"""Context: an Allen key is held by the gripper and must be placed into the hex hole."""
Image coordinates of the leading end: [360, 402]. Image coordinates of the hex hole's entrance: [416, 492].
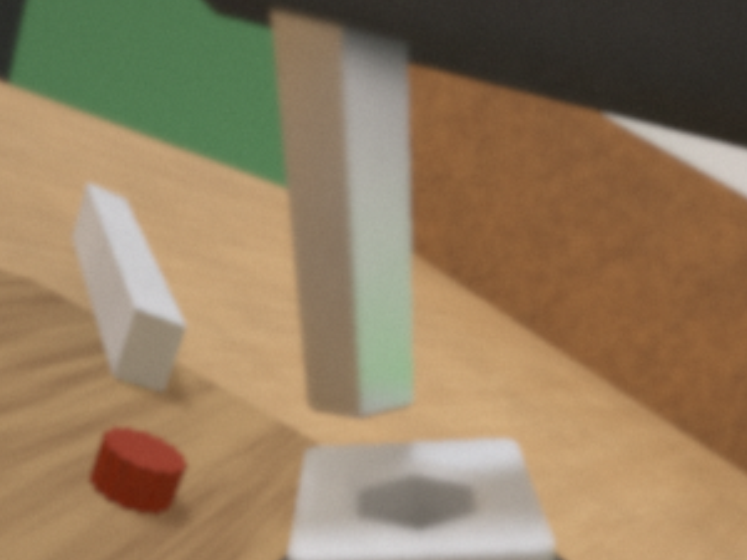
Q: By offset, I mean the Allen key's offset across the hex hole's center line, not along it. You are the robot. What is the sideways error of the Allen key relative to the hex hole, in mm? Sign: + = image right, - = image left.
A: -3.4 mm
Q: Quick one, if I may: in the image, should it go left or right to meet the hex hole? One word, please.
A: right
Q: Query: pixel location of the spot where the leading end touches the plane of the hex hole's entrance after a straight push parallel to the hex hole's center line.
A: [362, 433]
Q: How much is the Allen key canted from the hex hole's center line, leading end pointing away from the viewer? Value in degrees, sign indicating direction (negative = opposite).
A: -1
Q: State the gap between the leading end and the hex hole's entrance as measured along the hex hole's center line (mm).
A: 2.3
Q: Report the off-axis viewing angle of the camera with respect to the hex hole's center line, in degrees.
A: 64
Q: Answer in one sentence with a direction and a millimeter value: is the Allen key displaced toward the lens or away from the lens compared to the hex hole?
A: It is displaced 10.1 mm away from the lens.
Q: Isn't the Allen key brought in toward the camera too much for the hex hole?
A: No
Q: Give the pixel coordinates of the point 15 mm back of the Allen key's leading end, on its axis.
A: [346, 156]
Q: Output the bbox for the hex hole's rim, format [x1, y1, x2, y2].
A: [355, 465, 479, 522]
